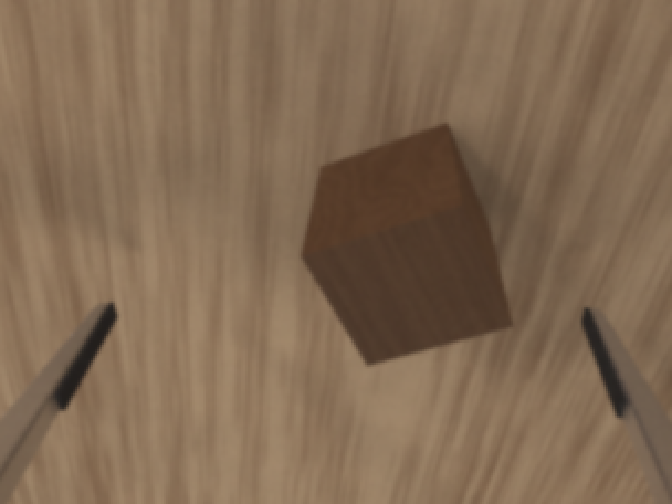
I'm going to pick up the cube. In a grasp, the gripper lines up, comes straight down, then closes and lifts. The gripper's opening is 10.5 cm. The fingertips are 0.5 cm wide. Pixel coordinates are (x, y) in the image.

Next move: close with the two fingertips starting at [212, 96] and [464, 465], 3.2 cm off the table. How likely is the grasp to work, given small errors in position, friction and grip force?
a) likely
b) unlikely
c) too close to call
c
